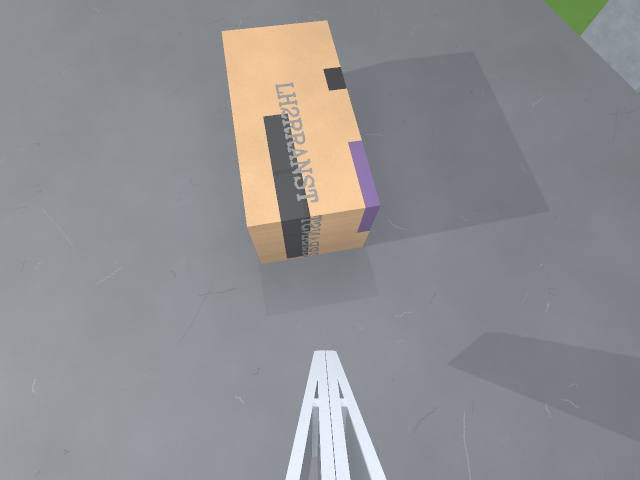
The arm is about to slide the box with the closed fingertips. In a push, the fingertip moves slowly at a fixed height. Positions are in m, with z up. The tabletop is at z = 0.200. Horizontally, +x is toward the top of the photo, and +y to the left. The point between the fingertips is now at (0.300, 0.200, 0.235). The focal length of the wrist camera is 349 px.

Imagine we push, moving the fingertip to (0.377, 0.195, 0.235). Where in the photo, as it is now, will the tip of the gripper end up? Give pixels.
(335, 184)

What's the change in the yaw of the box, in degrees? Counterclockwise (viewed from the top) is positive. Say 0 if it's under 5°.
8
